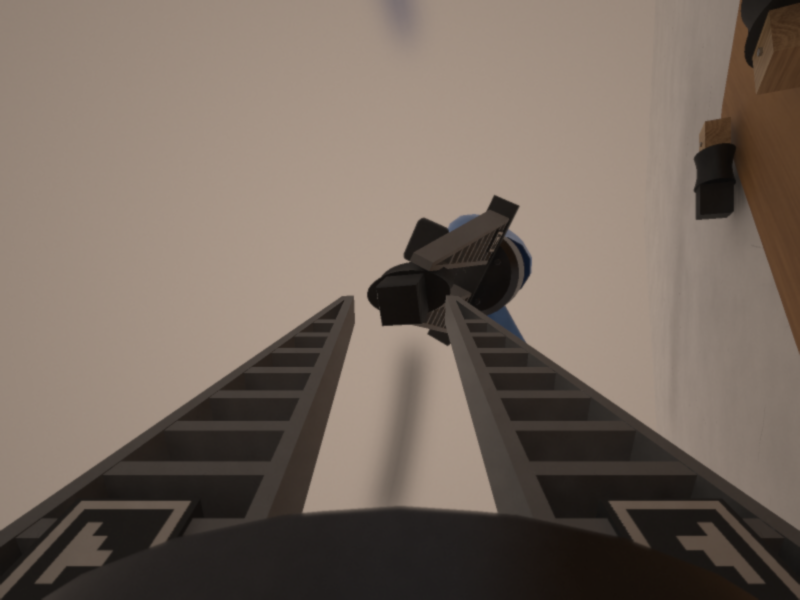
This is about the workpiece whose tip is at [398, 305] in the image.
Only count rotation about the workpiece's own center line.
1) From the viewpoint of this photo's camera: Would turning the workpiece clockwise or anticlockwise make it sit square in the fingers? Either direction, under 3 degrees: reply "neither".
clockwise
